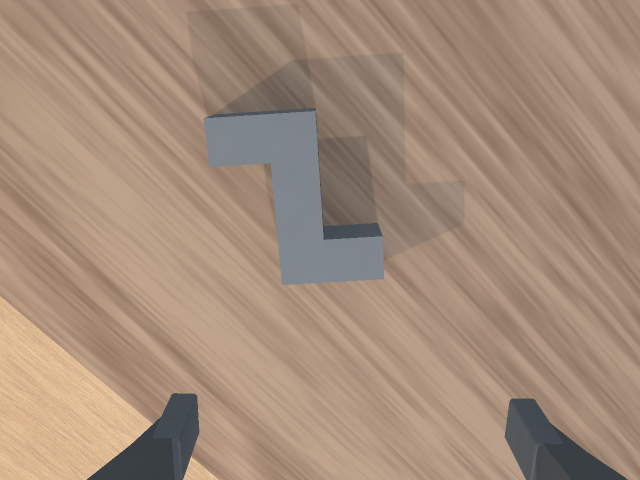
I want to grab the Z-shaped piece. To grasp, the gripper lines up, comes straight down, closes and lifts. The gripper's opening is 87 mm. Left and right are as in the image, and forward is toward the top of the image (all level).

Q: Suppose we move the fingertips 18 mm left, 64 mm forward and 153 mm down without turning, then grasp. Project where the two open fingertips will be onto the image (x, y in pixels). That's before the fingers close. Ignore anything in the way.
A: [219, 129] and [387, 132]

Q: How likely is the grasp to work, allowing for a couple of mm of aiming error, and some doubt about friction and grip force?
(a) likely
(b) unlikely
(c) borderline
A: b
